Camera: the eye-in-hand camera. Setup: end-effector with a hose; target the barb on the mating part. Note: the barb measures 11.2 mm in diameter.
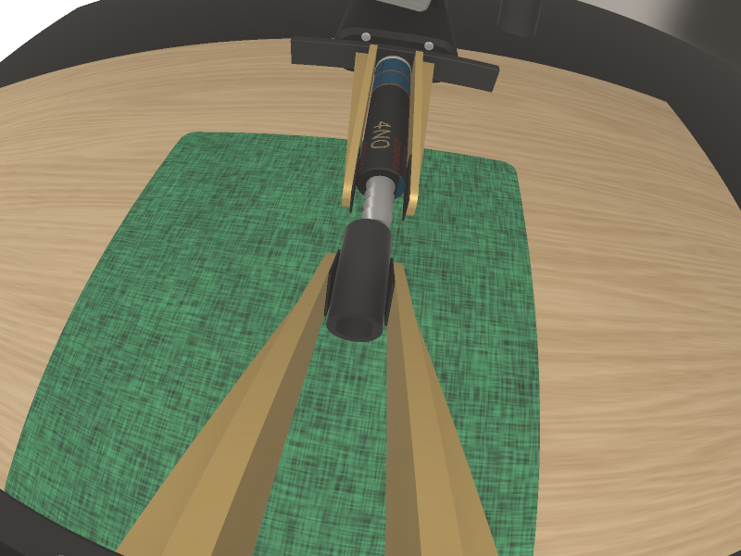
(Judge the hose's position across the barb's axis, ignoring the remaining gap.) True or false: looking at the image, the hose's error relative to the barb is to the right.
False
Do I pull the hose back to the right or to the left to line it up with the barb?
right
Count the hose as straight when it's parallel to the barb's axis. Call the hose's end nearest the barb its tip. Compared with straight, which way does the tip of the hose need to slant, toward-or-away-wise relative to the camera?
Toward the camera
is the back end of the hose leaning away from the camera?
no
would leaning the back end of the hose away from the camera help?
yes
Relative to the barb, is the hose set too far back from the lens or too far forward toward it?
Too far forward toward the lens, 2.1 mm.
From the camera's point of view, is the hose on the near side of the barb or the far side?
The near side.
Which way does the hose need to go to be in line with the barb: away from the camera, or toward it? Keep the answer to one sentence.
It needs to go away from the camera.
